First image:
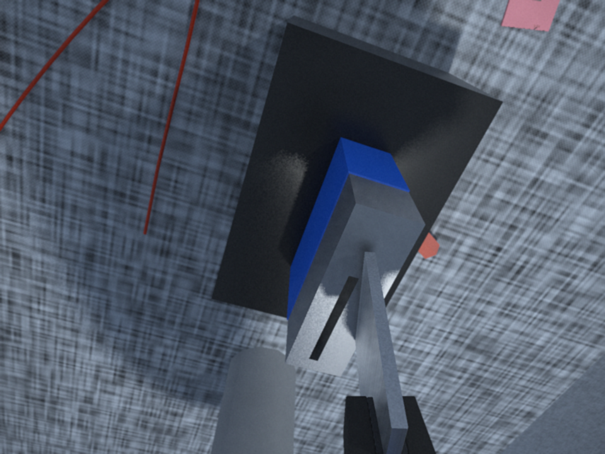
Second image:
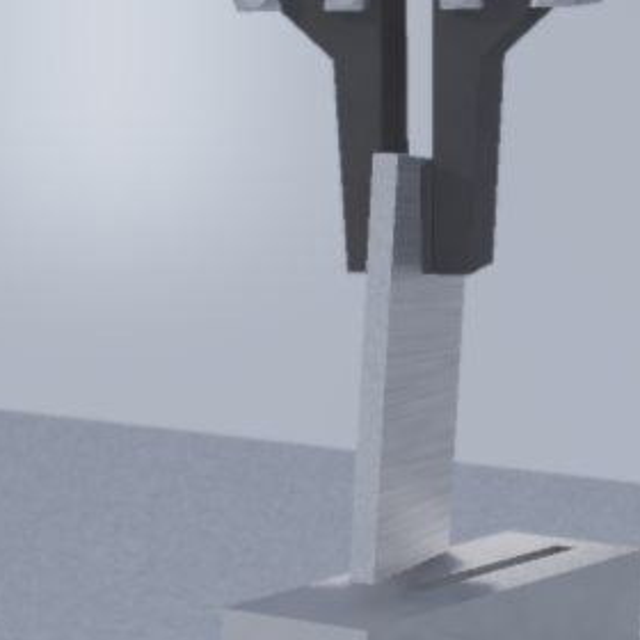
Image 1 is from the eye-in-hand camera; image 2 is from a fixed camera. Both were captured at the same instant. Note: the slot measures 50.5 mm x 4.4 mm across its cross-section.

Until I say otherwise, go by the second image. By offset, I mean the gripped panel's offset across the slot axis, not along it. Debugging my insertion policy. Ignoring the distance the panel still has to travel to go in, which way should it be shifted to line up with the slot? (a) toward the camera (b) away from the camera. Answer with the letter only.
b
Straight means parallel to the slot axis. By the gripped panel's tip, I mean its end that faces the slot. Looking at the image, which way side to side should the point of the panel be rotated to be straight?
Right
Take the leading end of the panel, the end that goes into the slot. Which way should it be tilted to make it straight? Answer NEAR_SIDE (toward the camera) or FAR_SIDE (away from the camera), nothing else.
FAR_SIDE
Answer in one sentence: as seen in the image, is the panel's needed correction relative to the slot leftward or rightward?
Its needed correction is rightward.
